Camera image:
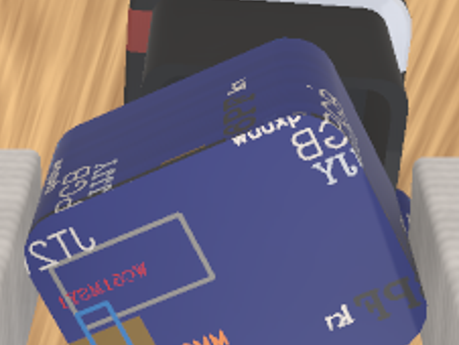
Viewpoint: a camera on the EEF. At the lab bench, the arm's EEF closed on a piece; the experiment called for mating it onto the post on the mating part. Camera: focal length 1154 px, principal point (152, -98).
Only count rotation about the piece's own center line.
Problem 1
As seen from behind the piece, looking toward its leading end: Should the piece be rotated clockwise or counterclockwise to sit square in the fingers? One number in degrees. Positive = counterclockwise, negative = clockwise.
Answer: -26

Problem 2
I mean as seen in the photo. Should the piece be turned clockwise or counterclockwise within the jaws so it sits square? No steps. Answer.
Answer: clockwise

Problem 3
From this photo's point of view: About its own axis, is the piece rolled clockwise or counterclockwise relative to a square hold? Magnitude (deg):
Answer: counterclockwise, 26 degrees
